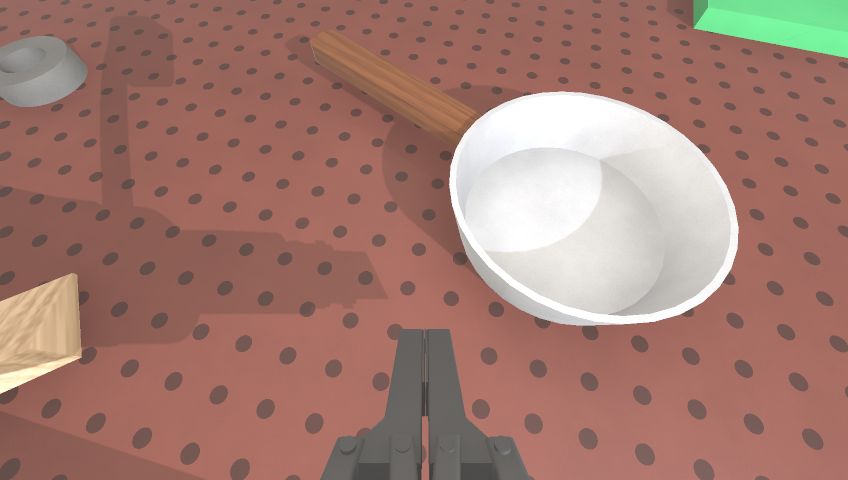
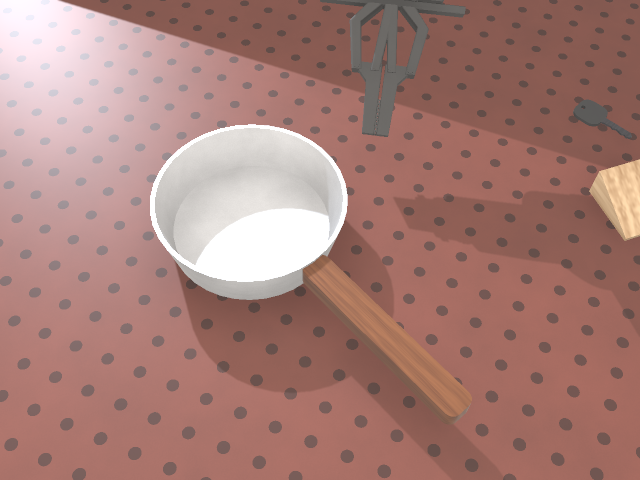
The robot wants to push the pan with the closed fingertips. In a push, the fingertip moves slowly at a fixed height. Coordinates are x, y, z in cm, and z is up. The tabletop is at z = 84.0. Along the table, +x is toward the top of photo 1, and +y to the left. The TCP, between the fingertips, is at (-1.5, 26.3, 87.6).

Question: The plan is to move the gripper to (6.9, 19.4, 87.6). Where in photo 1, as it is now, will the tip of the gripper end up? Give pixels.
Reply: (550, 185)

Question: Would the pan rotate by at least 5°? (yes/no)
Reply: no
